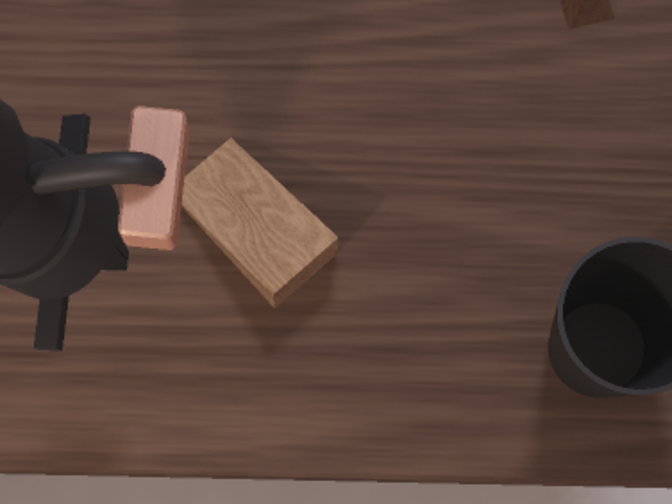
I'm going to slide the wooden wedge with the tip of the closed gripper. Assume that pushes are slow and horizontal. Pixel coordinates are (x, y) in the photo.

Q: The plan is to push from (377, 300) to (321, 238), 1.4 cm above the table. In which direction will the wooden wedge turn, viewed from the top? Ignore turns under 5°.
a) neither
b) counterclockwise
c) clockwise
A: b
